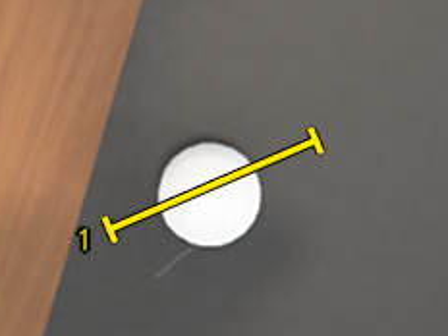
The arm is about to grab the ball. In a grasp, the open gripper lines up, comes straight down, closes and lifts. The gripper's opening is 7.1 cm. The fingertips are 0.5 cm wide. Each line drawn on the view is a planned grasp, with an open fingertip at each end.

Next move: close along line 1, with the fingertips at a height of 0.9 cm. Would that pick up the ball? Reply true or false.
true
